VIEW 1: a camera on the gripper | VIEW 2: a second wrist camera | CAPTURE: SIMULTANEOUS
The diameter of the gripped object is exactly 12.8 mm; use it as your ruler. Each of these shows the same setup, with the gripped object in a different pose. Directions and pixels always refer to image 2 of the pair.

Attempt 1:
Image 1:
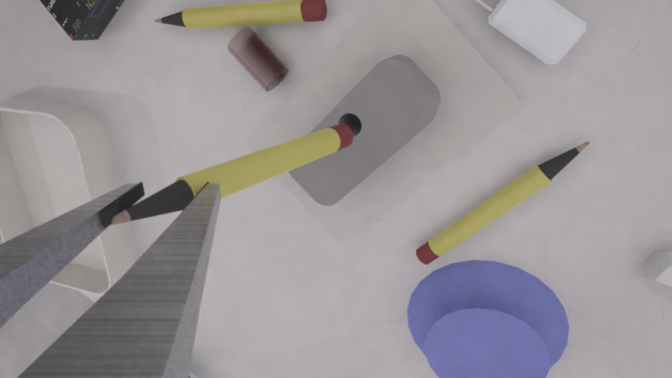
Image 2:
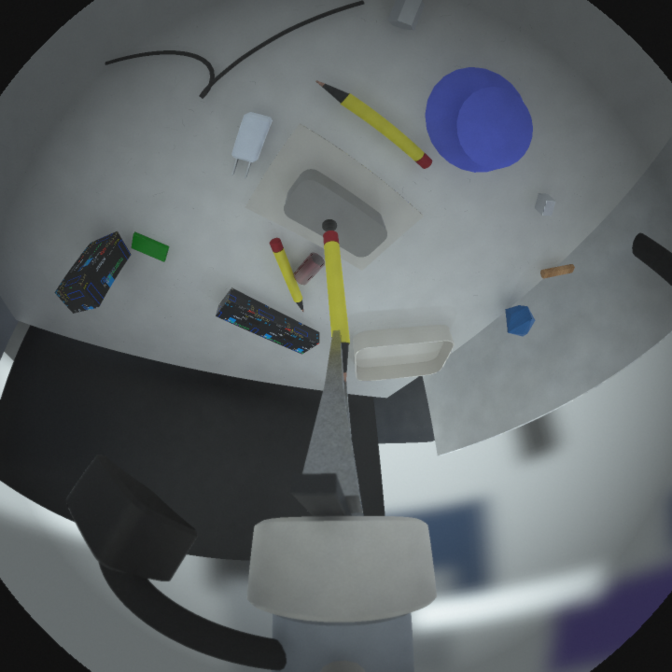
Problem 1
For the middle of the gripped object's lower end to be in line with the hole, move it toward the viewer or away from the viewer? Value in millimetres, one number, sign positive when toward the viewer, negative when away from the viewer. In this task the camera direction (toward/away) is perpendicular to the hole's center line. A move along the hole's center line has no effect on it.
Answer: -2.3
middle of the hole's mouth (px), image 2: (329, 225)

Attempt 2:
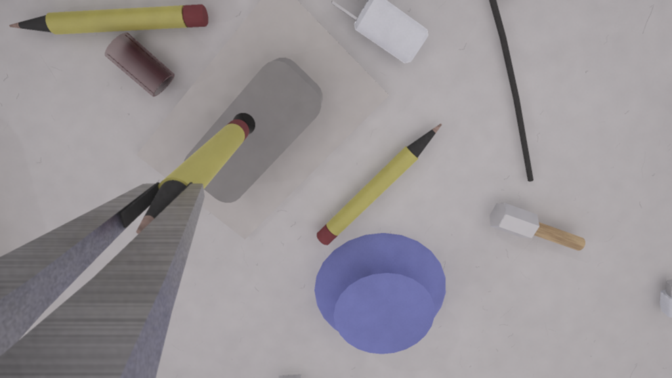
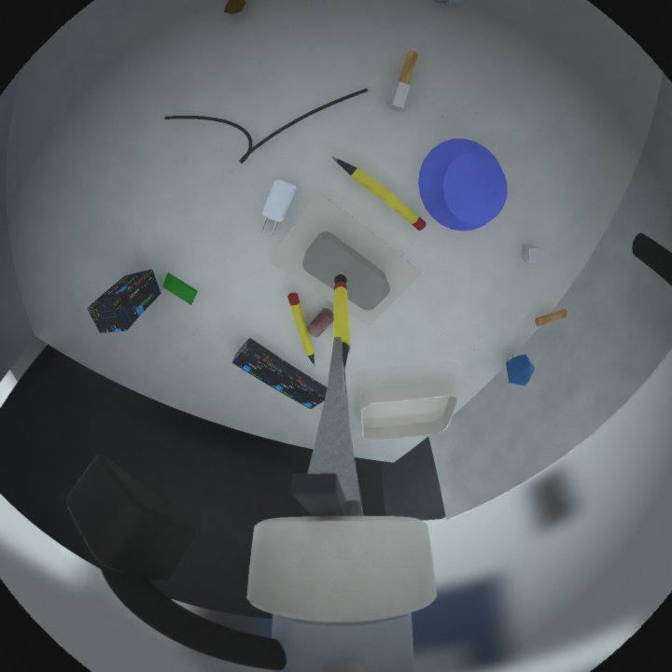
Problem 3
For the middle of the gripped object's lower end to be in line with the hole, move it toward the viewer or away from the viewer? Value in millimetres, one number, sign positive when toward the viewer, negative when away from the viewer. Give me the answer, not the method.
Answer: 0.0
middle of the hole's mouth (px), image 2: (340, 280)

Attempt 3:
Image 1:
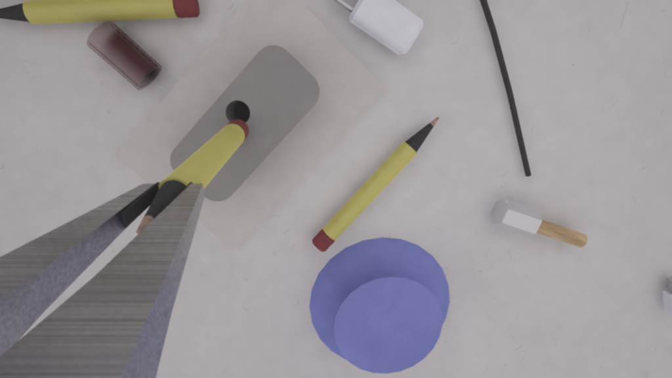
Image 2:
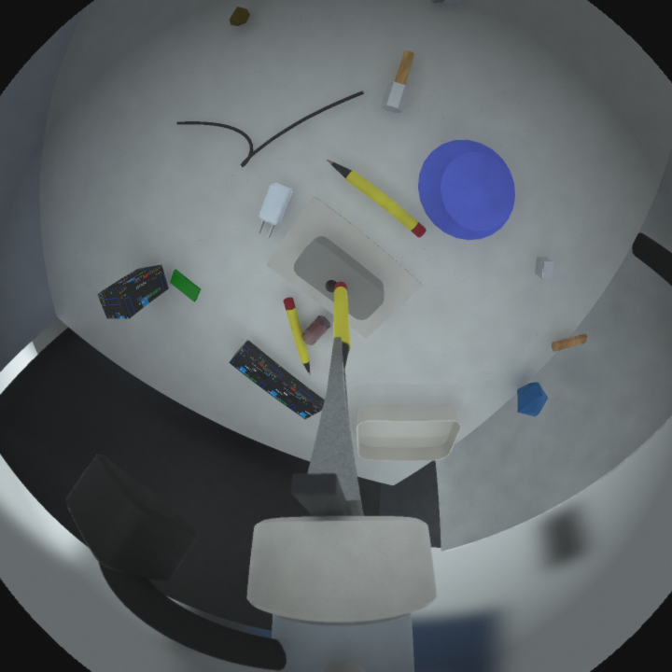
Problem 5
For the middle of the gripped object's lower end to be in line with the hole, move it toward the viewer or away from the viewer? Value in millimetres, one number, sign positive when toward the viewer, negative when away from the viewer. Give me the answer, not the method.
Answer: -4.1
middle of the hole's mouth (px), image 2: (331, 286)
